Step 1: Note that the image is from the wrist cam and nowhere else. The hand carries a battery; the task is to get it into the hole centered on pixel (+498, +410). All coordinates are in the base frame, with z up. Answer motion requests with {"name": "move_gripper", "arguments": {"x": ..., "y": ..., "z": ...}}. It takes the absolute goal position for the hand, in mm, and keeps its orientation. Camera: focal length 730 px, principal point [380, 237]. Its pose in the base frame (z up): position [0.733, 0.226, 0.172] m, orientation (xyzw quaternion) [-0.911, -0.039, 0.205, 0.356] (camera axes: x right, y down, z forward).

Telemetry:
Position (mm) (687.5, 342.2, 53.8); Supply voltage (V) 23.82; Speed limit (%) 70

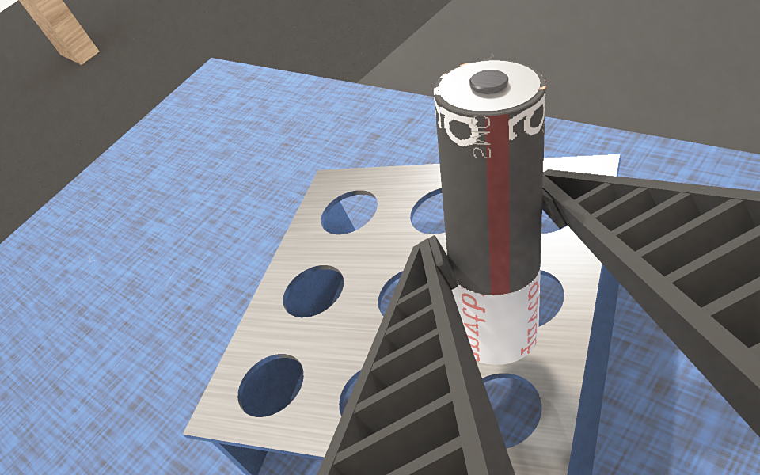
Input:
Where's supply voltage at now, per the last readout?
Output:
23.82 V
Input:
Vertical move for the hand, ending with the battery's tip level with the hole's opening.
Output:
{"name": "move_gripper", "arguments": {"x": 687.5, "y": 342.2, "z": 39.4}}
